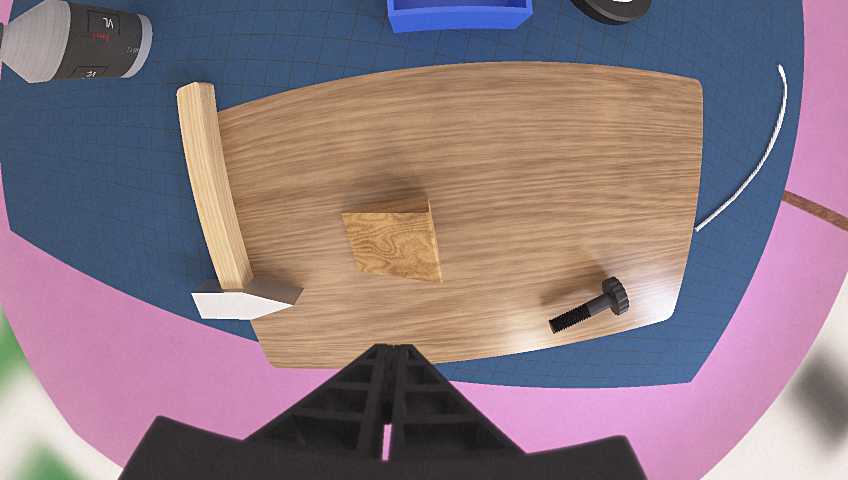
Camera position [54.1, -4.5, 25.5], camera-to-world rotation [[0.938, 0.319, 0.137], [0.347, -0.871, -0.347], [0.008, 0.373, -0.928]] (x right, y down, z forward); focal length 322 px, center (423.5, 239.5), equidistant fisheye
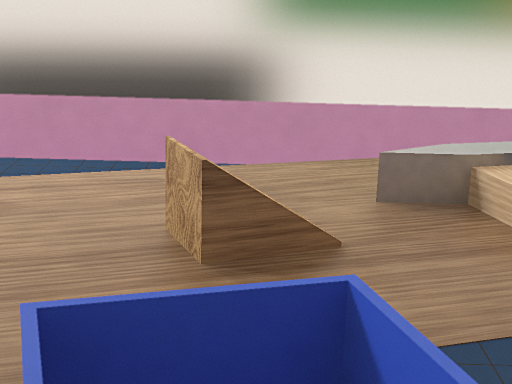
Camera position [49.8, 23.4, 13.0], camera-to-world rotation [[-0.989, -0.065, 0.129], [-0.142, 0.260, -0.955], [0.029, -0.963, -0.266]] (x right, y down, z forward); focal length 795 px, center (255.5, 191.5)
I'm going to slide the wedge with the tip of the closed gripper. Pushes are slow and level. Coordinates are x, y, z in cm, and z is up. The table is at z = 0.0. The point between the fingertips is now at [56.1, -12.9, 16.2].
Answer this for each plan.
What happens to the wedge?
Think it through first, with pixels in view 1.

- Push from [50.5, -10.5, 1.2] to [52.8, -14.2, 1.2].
Center of mass: [402, 238]
Path: [350, 175] to [364, 227]
Looking along the push, its line passes 2.9 cm right of the center of mass.
Pushing on the right turns it counterclockwise.
Answer: It slides, and turns counterclockwise by about 25° (seen from above).
